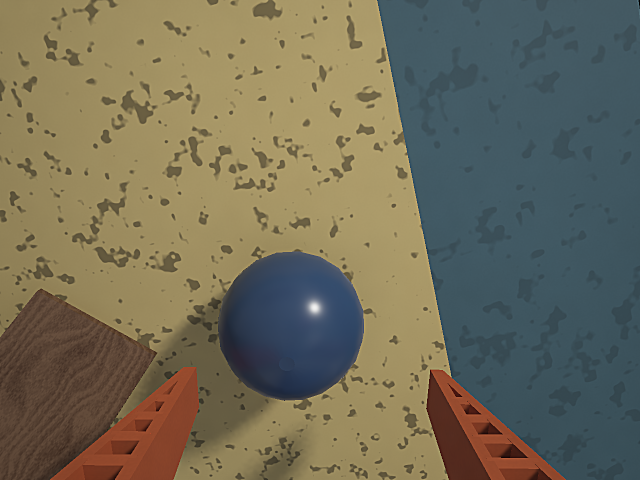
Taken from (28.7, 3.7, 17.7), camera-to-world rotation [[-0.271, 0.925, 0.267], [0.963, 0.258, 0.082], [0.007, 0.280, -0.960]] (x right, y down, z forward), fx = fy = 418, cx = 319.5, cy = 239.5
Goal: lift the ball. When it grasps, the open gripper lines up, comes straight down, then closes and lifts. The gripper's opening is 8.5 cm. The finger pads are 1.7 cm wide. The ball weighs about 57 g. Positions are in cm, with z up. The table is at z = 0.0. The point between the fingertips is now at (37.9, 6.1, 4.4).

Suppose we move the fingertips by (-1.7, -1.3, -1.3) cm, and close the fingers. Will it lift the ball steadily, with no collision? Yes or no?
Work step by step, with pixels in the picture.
Open fingertips: (181, 321) and (402, 324)
Their height above the table: 3.1 cm
Way in: clear.
The fingers overlap it by 2.5 cm from their tips.
Width at the pads: 5.5 cm
Once gripped, the pads press on it about 10° from head-on.
Weight: about 57 g
Center of mass: (291, 323), 0.2 cm horizontally from the middle of where it's gripped
The pads can hold that.
Answer: Yes
